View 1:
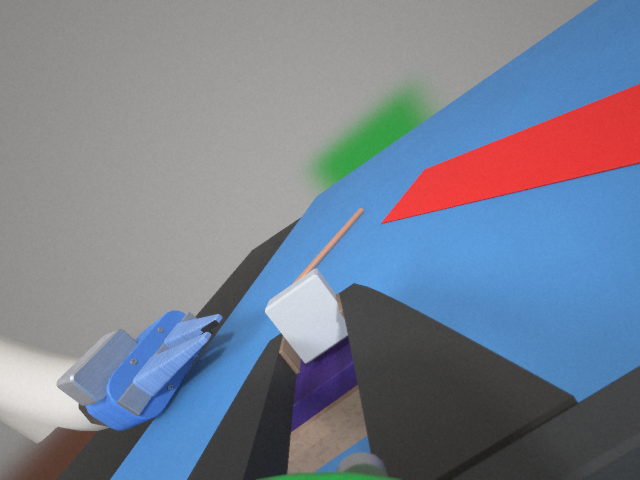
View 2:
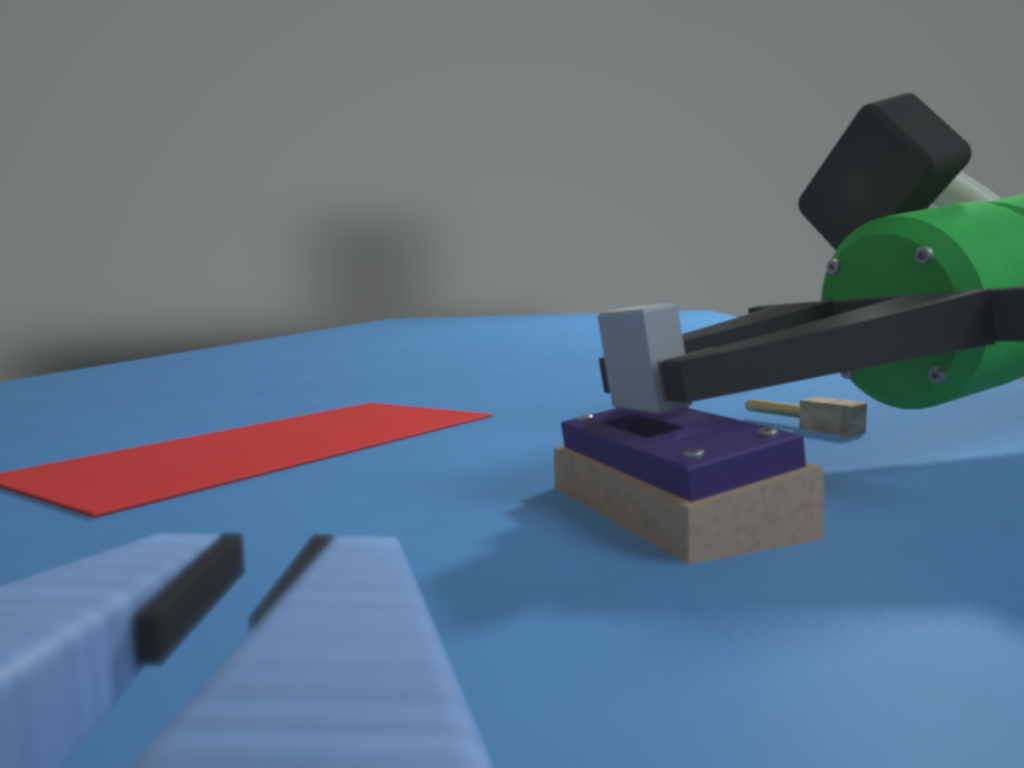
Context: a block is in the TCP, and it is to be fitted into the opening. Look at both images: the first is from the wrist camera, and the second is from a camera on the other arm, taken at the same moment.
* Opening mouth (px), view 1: [337, 343]
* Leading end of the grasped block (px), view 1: [331, 341]
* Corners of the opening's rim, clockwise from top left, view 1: [313, 353], [360, 319], [363, 332], [313, 369]
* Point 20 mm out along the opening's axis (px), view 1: [307, 308]
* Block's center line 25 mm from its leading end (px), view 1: [294, 292]
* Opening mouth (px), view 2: [640, 425]
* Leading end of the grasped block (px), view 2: [651, 407]
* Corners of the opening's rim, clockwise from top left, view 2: [599, 422], [635, 413], [685, 427], [647, 438]
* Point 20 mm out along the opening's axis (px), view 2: [631, 353]
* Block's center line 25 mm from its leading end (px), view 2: [636, 317]
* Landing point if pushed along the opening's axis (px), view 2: [652, 422]
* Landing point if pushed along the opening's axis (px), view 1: [337, 348]
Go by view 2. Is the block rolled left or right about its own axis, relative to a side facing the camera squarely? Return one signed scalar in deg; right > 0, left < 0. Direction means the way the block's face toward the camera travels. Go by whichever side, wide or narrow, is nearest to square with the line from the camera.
31
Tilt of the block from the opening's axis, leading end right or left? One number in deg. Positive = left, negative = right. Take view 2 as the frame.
-2
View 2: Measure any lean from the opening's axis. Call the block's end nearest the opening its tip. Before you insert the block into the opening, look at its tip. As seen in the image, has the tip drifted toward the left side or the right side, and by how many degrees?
The right side, 2 degrees
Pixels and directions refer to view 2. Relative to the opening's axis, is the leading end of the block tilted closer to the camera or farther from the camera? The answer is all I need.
Closer
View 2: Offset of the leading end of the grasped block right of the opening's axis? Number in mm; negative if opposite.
3.4
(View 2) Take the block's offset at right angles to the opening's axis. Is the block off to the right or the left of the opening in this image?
The right
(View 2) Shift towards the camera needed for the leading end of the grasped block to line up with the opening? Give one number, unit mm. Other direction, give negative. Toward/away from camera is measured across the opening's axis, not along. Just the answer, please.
1.7
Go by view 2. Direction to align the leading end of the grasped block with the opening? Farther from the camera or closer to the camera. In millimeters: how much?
Closer, 1.7 mm
